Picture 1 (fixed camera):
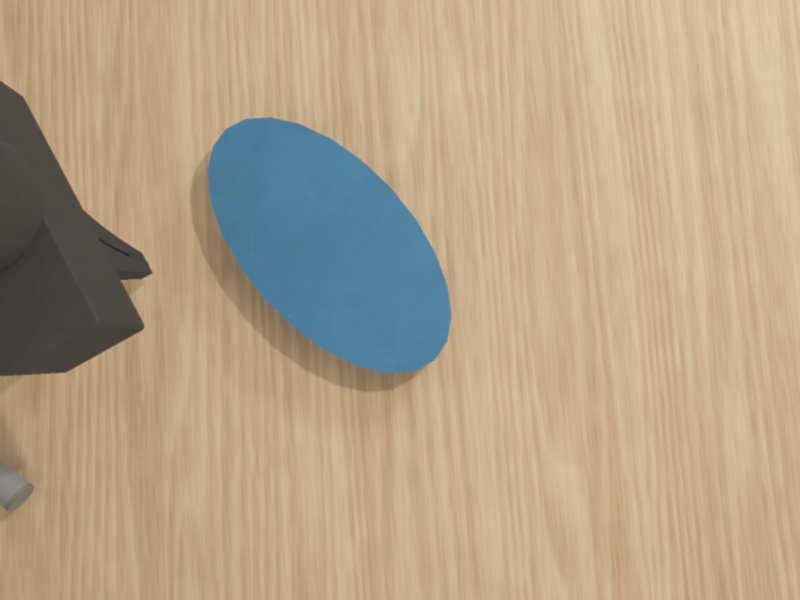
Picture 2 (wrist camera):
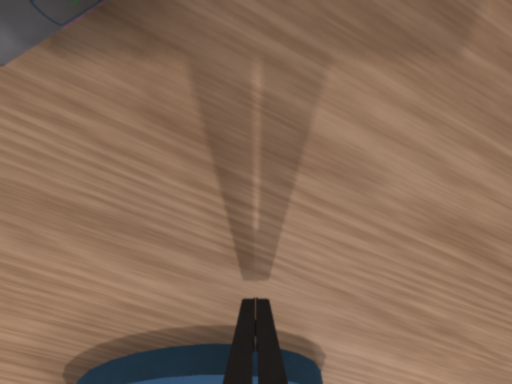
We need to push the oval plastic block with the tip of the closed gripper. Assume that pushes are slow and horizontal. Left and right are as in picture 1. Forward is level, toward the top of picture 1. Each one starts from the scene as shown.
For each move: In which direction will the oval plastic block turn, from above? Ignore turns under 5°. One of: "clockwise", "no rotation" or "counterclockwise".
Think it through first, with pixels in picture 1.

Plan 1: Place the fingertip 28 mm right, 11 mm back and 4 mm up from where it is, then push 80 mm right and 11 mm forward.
Center of mass: [330, 245]
Path: [190, 285] to [339, 266]
Looking along the push, its line passes 12 mm right of the center of mass.
Pushing on the right turns it counterclockwise.
Answer: counterclockwise

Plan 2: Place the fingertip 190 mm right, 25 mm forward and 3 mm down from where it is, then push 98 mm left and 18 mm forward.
Center of mass: [330, 245]
Path: [488, 222] to [312, 190]
Looking along the push, its line passes 29 mm right of the center of mass.
Pushing on the right turns it counterclockwise.
Answer: counterclockwise
